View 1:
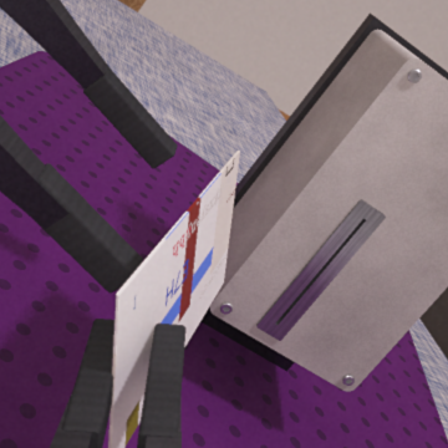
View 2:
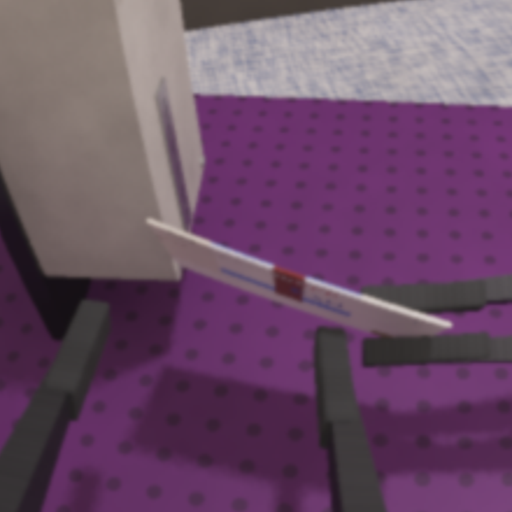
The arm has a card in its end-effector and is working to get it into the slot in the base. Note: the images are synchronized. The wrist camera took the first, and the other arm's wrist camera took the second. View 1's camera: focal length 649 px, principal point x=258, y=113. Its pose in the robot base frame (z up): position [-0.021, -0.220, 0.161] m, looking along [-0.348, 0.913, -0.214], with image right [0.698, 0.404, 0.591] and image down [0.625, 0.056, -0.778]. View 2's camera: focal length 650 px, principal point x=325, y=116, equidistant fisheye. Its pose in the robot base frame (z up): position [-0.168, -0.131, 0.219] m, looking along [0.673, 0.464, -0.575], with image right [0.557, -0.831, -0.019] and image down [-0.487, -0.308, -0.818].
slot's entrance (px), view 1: x=319, y=273
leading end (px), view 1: x=230, y=219
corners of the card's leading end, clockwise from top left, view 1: x=237, y=153, x=239, y=154, x=224, y=279, x=222, y=278
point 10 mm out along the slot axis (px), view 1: x=323, y=288
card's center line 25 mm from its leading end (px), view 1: x=205, y=255
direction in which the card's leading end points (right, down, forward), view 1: [0.28, -0.32, 0.90]
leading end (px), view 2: x=164, y=244
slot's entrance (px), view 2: x=176, y=161
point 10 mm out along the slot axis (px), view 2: x=203, y=161
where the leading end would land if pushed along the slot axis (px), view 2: x=153, y=244
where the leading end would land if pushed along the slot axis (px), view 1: x=230, y=214

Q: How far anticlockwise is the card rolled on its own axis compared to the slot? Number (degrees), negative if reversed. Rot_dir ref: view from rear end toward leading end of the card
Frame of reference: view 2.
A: +29

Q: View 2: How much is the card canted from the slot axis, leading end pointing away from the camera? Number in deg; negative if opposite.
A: +2

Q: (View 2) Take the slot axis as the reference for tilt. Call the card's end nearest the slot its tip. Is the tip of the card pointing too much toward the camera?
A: No

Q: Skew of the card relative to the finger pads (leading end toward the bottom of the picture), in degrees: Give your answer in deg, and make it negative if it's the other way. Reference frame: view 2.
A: -19

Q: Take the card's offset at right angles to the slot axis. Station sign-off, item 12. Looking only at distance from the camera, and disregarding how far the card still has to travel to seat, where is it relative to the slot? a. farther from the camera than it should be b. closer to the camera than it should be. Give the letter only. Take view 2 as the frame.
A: b

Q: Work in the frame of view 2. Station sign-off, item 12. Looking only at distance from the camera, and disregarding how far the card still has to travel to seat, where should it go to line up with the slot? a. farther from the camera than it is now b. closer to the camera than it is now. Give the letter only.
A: a

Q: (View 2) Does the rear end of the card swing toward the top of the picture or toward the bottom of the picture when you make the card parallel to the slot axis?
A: up

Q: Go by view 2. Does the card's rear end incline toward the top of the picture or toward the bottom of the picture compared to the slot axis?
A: down

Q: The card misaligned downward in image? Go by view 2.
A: Yes

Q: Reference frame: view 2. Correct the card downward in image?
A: No

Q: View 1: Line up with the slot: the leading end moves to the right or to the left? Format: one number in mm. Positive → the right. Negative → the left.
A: +29

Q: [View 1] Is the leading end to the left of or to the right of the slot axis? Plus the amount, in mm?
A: 29 mm left
